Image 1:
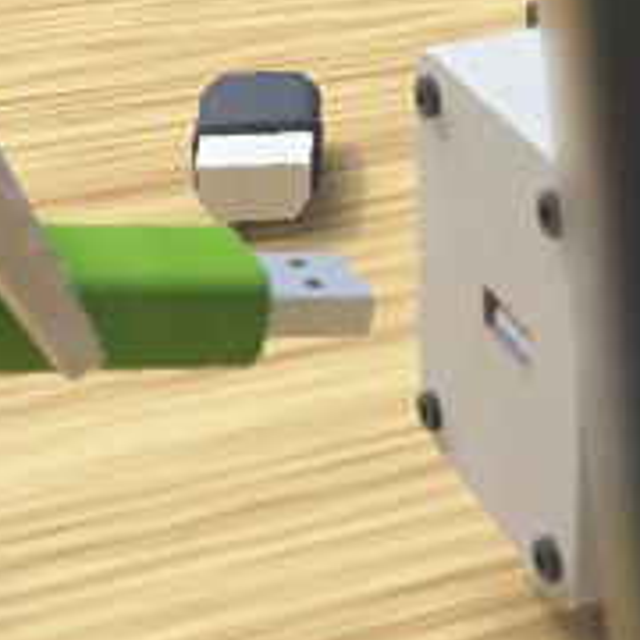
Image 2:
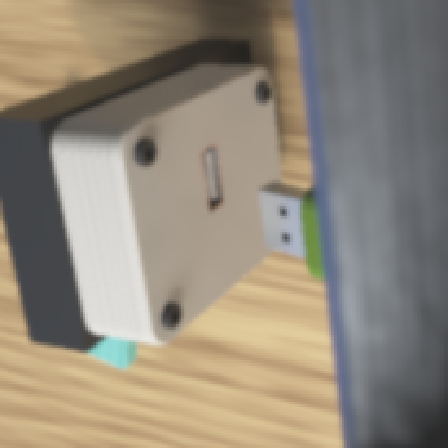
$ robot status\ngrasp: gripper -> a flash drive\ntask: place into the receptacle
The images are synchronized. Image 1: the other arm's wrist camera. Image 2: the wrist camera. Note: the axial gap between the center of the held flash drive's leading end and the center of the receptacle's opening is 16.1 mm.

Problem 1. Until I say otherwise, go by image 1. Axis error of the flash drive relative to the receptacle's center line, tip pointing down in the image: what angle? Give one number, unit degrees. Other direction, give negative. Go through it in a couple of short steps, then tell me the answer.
Tip at [353, 293]
20 mm back along its center line: [163, 295]
If it were straight, that would be at [162, 338]
The difference has a component of 41.0 px up in the image
At about 10.17 px/mm, that's 41.0 / 10.17 = 4.0 mm
Its back end leans asin(4.0 / 20) = 12° that way, so its tip points down in the image
Answer: +12

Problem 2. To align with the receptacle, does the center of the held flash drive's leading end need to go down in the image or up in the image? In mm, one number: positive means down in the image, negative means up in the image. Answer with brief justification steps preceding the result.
Tip at [353, 293], receptacle at [507, 328]
Gap along the axis ≈ 16.1 mm
Pushed straight in, it lands at [494, 260]
Its miss has a component of 69.0 px up in the image
Scale that way ≈ 9.33 px/mm
Offset = 69.0 / 9.33 = 7.4 mm
Answer: +7.4

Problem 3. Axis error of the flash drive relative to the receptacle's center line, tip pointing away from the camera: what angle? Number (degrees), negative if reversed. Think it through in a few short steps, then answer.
If it were straight, the flash drive would be seen about 73° from end-on
It's seen about 68° from end-on
Its back end leans 73 - 68 = 5° towards the camera, so its tip points away from the camera
Answer: +5

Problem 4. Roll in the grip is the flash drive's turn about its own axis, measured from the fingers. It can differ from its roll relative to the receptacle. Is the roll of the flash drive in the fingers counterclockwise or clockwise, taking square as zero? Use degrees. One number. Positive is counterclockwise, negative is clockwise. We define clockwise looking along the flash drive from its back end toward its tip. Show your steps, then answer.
Across its tip, its midline runs from [349, 313] to [357, 273]
Square in the fingers, that would run from [349, 313] to [357, 273]
So it's rolled about 0°
Answer: 0

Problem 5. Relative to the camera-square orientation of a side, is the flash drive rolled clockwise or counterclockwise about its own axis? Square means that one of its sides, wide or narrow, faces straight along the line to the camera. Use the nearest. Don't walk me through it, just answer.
clockwise

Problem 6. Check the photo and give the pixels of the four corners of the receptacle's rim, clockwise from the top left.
[483, 283], [532, 335], [531, 375], [483, 322]

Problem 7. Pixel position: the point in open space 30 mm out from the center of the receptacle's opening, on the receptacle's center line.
[235, 397]

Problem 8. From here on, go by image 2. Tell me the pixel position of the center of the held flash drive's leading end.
[269, 213]

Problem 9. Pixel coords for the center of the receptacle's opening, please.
[212, 178]

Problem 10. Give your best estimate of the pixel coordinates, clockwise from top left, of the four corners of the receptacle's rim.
[201, 152], [215, 144], [223, 202], [209, 211]

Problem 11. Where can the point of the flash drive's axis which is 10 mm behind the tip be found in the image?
[311, 225]

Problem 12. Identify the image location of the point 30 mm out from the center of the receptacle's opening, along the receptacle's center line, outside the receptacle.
[351, 190]

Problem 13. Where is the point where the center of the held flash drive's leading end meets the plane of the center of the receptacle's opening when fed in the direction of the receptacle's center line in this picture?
[195, 205]

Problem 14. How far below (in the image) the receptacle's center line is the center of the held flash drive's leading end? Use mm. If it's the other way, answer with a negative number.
+5.8

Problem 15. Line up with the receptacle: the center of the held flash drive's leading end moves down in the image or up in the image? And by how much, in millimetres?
up, 5.8 mm
